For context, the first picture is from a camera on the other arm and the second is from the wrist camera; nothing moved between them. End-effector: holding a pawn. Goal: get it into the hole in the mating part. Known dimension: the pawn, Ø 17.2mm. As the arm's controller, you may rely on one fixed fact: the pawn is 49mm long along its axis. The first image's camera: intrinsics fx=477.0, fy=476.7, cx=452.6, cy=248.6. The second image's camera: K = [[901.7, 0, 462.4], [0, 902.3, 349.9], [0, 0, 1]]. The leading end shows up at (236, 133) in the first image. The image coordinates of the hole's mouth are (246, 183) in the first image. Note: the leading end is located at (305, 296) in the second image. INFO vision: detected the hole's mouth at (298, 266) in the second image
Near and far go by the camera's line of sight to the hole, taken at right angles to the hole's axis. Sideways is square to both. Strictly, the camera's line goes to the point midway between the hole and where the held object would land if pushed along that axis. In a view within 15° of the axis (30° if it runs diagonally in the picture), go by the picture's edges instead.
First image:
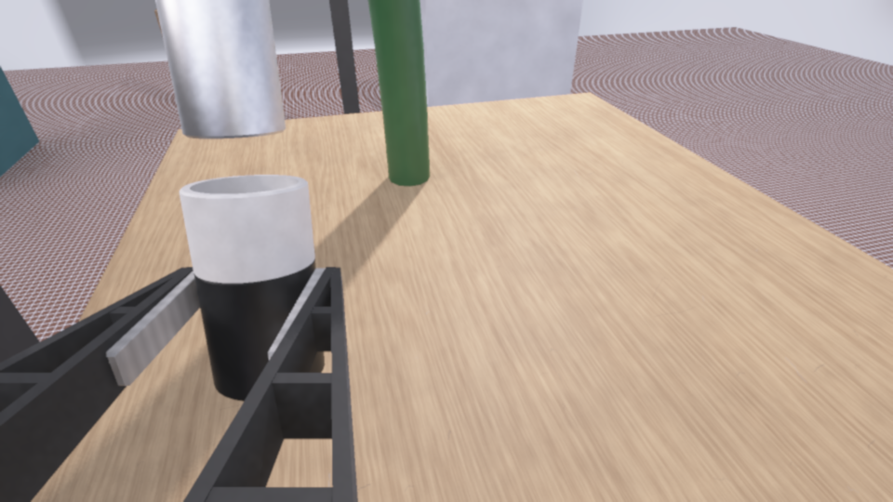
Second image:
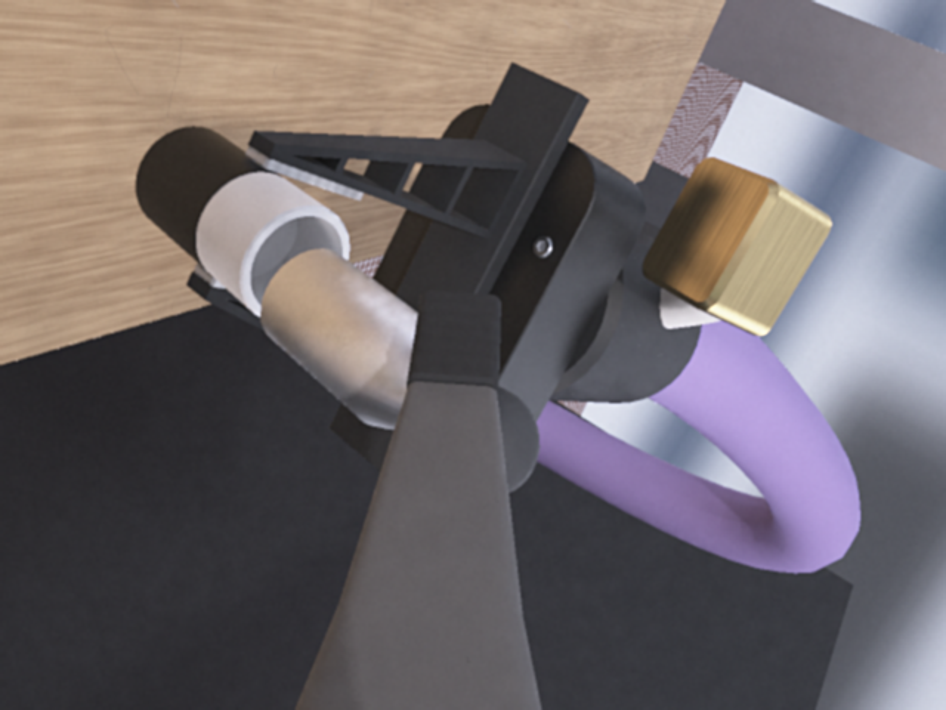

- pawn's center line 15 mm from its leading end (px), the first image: (221, 44)
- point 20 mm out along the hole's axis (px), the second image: (368, 321)
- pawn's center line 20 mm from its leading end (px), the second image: (383, 360)
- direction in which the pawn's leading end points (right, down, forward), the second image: [-0.66, -0.50, 0.55]
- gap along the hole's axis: 8.6 mm
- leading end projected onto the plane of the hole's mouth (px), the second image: (276, 272)
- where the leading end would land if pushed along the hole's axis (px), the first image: (243, 180)

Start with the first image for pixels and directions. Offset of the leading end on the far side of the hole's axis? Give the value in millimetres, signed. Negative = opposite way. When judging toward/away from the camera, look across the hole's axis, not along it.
4.1

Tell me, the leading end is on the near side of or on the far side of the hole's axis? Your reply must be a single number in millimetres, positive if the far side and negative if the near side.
4.1

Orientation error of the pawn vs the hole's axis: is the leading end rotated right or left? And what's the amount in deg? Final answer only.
2° right

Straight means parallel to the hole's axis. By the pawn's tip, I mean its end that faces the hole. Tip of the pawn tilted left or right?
Right

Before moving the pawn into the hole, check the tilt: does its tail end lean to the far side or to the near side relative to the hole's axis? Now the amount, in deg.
1° to the near side
